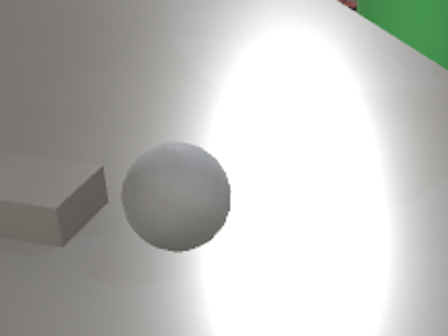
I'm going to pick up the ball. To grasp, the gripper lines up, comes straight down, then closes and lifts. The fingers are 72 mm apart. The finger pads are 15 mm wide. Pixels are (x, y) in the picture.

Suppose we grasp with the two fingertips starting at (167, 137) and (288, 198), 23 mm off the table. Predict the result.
A finger catches its edge, and pushes it aside.
